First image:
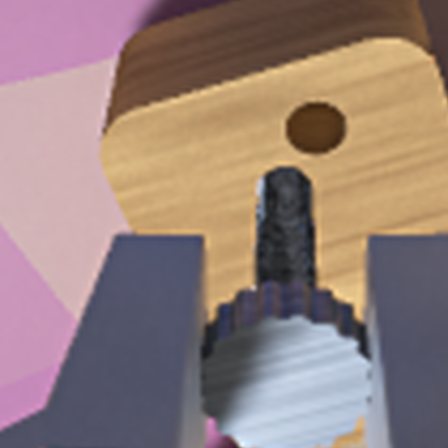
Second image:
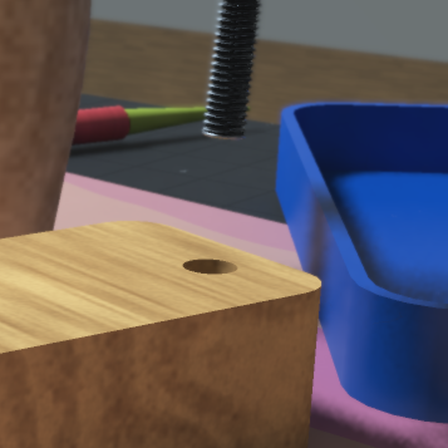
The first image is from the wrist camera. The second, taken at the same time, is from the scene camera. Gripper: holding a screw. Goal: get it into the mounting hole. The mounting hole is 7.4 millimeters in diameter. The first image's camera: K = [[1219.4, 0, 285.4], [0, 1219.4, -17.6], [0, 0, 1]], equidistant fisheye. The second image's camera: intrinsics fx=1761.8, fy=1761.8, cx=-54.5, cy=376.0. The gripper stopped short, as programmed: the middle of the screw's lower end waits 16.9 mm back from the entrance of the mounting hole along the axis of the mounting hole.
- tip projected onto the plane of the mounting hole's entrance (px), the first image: [281, 110]
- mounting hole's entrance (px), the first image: [316, 128]
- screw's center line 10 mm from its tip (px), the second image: [233, 61]
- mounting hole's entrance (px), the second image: [210, 266]
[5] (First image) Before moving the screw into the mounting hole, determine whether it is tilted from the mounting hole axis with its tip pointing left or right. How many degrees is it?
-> 1° right
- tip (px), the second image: [223, 136]
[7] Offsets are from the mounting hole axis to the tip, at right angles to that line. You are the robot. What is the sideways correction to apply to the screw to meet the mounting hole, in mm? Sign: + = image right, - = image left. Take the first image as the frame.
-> +4 mm
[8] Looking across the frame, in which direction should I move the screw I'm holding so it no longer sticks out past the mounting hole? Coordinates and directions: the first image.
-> To the right.
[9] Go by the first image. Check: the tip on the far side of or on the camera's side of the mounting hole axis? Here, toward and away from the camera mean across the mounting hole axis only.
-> camera's side
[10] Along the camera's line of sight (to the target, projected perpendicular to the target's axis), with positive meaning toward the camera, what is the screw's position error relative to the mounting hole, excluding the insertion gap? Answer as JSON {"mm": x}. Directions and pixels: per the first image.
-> {"mm": 3}
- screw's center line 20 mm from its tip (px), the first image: [285, 292]
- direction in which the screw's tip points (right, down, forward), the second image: [-0.09, 0.95, 0.29]
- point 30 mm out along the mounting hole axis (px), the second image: [223, 42]
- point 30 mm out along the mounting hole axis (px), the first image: [331, 283]
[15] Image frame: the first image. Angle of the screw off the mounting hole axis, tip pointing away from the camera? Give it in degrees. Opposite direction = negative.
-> 5
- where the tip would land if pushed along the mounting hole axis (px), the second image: [215, 257]
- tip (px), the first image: [285, 188]
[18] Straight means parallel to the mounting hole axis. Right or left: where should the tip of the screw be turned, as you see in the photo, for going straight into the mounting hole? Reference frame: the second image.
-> right
